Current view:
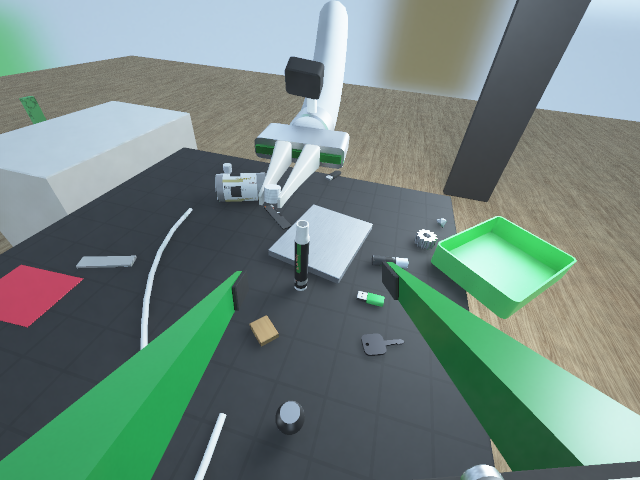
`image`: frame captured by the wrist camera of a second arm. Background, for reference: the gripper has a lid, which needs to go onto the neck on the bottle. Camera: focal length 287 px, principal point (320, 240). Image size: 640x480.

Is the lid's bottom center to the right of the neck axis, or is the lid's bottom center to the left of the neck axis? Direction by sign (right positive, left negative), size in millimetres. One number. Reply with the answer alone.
-32

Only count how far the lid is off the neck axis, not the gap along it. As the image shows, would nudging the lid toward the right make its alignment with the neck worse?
No

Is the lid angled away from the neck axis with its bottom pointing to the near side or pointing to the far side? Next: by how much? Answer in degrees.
near side, 10.2°

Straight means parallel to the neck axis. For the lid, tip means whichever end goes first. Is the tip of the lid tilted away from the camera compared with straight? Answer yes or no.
no

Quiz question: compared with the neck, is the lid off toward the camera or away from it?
Away from it

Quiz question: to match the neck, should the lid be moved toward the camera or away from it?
Toward it

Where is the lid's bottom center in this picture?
(272, 200)

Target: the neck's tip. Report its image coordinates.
(302, 223)

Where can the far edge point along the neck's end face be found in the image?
(302, 220)

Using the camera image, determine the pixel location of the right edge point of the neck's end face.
(308, 223)

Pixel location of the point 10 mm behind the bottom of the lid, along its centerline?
(272, 191)

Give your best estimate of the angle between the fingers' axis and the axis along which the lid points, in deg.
78.9°

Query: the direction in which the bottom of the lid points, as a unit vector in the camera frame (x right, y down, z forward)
[-0.10, 0.87, 0.49]

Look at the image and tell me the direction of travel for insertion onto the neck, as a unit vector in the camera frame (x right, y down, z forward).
[-0.06, 0.77, 0.64]

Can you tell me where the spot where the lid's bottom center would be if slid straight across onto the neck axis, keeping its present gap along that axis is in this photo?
(303, 206)

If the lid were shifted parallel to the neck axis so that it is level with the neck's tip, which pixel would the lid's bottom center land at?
(273, 217)
